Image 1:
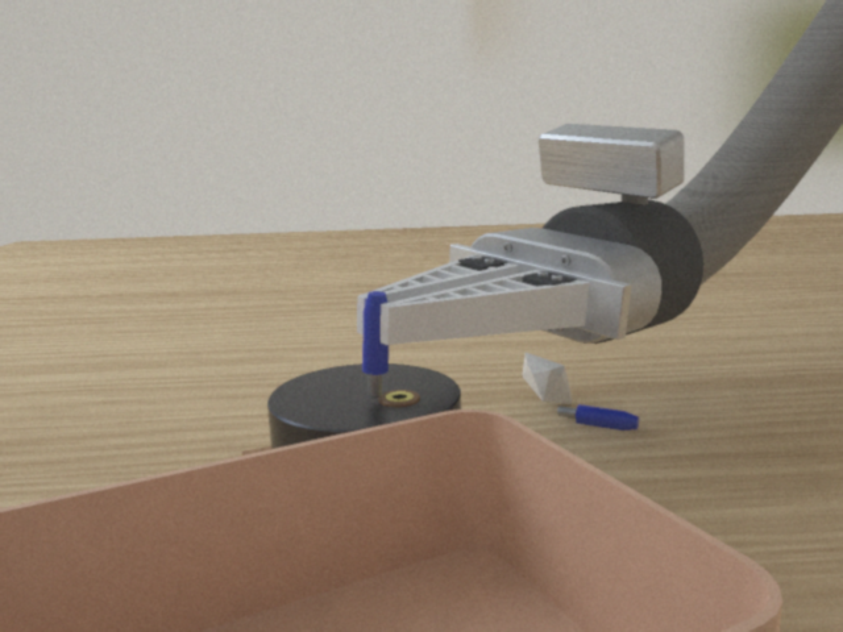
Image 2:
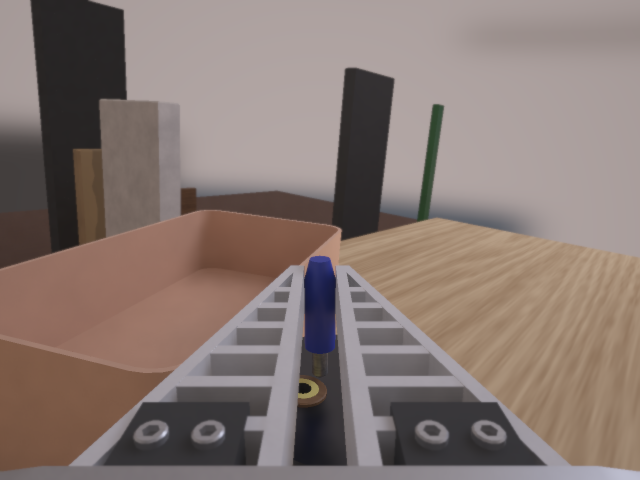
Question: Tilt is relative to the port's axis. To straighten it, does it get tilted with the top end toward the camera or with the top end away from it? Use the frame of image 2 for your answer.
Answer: Top away
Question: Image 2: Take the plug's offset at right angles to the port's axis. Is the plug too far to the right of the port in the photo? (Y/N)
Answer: Y
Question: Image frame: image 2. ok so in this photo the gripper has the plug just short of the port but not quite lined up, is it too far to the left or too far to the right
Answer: too far to the right
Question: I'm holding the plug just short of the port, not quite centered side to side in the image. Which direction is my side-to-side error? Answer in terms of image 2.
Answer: Rightward.
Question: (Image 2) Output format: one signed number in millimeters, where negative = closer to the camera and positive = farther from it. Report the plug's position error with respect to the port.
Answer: 8.0
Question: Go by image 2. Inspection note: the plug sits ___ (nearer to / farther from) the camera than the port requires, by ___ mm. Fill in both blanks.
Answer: Farther from, 8.0 mm
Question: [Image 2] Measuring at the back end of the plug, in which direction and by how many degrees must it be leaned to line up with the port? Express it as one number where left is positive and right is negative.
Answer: -4°
